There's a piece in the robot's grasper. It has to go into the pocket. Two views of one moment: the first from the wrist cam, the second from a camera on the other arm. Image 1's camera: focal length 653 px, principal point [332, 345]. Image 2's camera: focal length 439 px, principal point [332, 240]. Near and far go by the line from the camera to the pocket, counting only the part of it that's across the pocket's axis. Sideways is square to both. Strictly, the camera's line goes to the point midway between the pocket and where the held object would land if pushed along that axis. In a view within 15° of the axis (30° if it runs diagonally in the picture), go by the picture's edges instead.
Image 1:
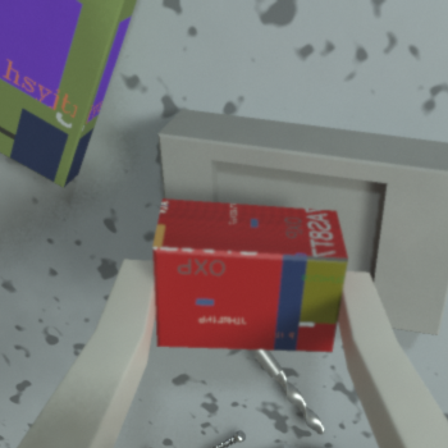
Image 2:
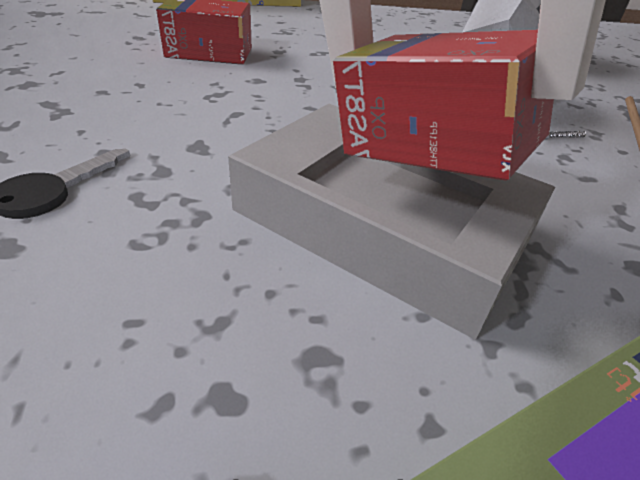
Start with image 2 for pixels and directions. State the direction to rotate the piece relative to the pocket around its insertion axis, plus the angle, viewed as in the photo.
counterclockwise, 3°
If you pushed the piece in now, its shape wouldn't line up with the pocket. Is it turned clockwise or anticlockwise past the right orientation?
It's turned clockwise past it.
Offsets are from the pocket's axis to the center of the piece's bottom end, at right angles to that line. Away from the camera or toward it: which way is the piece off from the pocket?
toward
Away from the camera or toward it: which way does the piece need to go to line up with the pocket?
away
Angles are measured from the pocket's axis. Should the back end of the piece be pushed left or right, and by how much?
Right, 14°
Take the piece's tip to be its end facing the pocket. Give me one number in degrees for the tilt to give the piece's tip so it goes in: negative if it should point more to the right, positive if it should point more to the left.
+14°
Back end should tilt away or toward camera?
toward
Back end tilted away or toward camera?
away
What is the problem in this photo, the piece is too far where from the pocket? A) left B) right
B
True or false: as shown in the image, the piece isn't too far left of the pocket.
True
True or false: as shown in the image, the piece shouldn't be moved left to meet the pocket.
False
